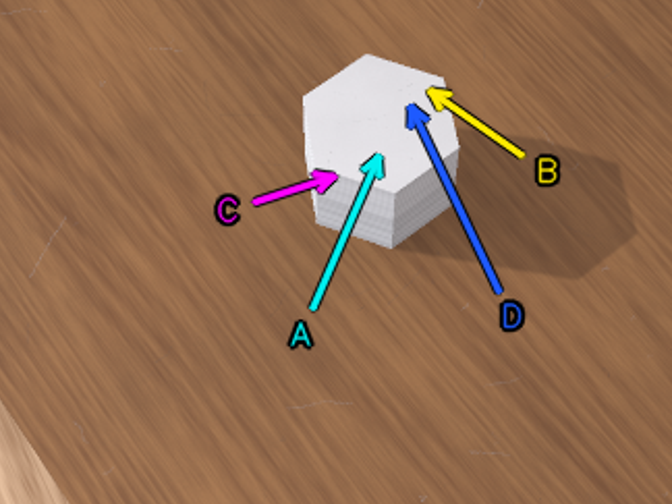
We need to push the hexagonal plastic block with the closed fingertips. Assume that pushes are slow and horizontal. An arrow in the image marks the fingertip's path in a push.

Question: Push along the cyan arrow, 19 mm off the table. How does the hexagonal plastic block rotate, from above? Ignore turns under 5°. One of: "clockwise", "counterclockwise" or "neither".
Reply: neither
